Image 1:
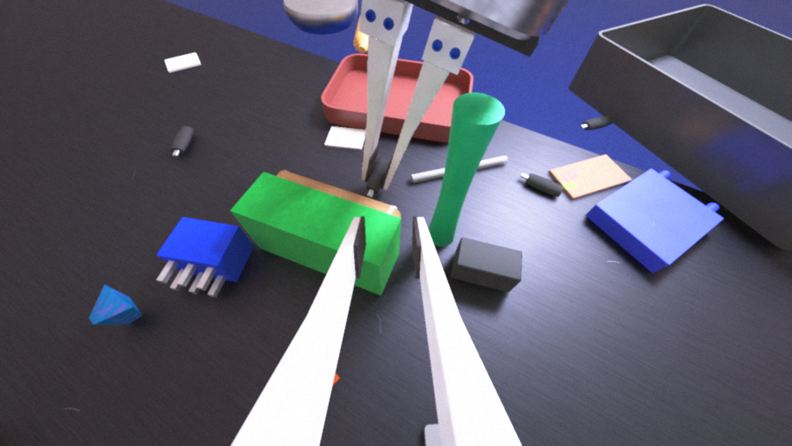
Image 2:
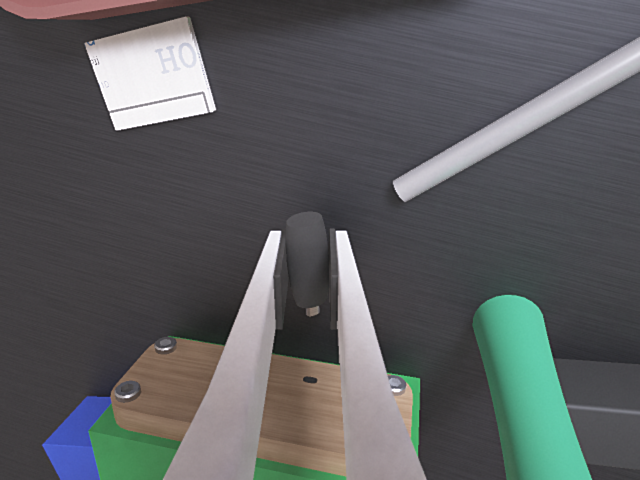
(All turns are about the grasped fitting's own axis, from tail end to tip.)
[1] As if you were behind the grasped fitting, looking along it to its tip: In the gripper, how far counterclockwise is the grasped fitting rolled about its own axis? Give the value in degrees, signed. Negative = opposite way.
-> 23
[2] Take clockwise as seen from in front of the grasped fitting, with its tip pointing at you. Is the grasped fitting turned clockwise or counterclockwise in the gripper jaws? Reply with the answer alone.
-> Clockwise
